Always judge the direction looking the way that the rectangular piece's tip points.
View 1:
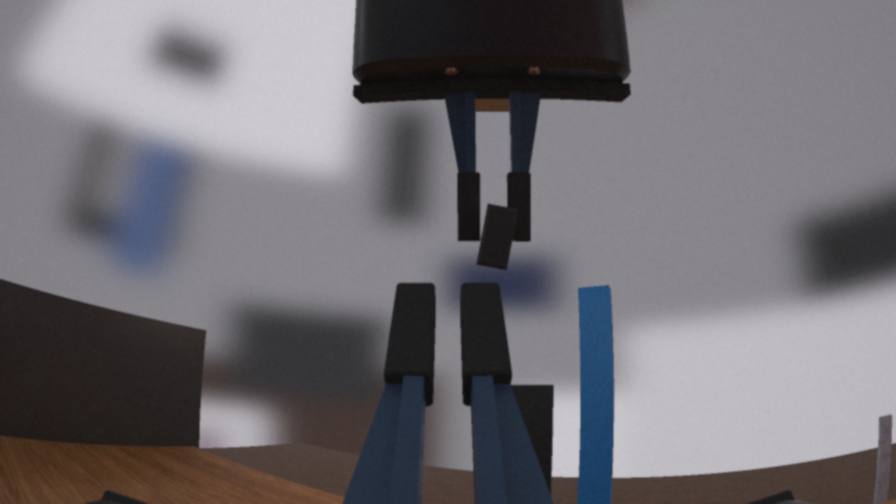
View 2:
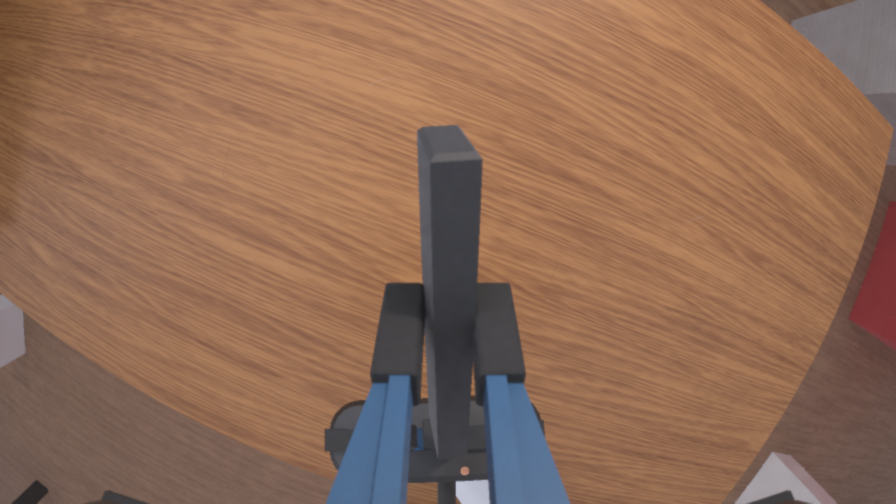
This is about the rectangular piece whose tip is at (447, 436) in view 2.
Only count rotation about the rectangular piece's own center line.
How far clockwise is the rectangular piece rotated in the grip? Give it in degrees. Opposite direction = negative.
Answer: -11
